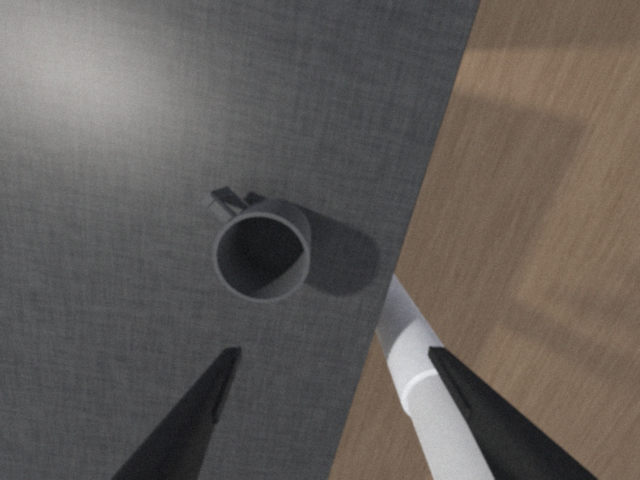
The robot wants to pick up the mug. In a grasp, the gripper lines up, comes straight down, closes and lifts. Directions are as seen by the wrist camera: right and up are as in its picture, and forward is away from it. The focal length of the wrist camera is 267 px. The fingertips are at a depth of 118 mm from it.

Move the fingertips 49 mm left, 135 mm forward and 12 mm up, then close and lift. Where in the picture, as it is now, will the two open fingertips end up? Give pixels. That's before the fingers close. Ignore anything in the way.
[231, 279] and [318, 279]

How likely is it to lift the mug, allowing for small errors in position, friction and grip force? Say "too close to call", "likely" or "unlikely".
unlikely
